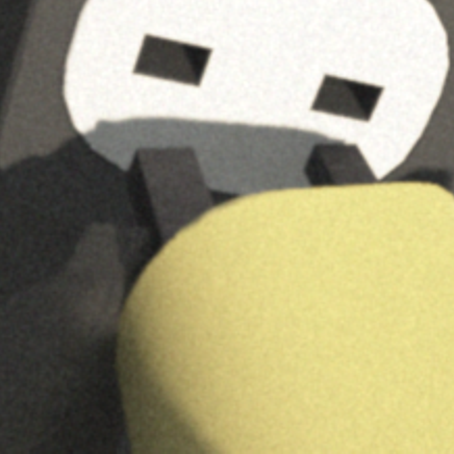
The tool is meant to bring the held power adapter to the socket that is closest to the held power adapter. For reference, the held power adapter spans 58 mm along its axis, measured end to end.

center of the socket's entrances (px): (262, 80)
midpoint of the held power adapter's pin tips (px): (249, 155)
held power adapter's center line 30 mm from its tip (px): (358, 404)
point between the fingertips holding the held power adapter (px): (406, 318)
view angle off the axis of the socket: 38 degrees
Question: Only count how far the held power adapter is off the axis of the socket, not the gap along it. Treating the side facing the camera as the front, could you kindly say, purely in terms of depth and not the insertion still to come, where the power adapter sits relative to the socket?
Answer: Behind it
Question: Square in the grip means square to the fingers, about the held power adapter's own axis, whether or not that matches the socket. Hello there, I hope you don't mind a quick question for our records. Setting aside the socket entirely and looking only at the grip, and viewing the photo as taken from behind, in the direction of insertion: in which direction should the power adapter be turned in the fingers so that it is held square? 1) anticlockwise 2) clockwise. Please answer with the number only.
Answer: 1
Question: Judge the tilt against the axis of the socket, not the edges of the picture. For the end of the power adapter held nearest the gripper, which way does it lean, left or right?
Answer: right
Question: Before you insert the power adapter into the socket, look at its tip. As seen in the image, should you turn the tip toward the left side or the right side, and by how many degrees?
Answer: The right side, 19 degrees
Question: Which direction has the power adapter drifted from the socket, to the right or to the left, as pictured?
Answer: It has drifted to the left.
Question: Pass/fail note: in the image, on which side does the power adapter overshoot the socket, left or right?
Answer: Left
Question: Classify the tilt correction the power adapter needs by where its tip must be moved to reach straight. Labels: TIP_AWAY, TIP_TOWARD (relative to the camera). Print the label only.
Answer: TIP_AWAY
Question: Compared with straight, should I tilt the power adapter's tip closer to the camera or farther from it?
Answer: Farther from the camera.
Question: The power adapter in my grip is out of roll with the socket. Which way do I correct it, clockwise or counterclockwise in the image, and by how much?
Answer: Counterclockwise, by 3°.
